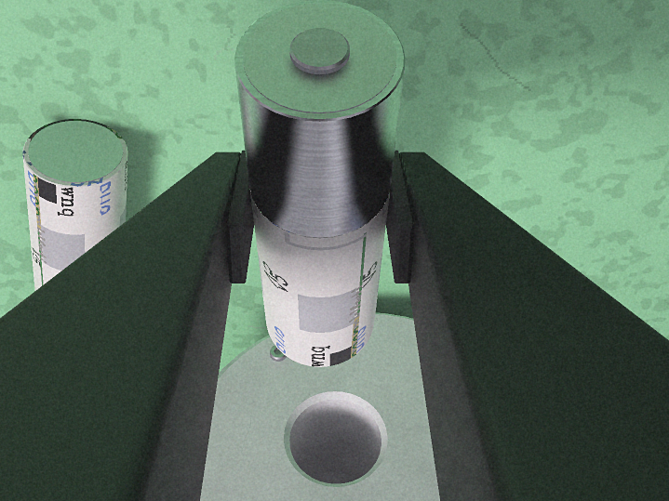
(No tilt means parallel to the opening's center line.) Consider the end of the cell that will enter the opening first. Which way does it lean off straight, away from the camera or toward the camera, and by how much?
Away from the camera, 9.5°
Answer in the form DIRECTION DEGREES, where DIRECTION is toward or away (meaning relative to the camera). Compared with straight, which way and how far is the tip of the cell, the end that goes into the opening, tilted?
away 9.5
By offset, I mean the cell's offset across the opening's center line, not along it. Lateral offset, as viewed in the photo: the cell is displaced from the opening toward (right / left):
Left
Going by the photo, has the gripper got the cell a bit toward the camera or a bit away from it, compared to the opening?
A bit away from the camera, 1 mm.
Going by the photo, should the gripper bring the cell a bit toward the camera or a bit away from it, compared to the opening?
A bit toward the camera, 1 mm.
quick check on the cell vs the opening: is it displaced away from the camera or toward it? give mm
away from the camera, 1 mm
